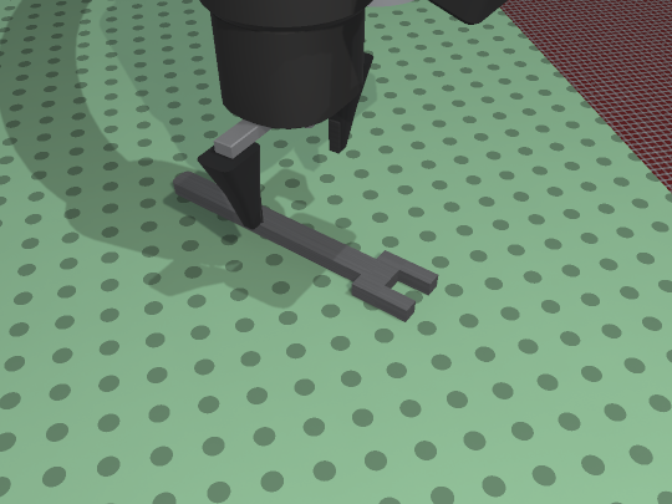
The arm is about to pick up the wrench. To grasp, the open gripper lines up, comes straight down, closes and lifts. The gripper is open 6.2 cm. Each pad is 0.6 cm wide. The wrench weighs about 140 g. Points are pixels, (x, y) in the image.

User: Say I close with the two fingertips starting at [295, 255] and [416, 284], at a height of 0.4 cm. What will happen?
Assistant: A finger hits the wrench on the way in.
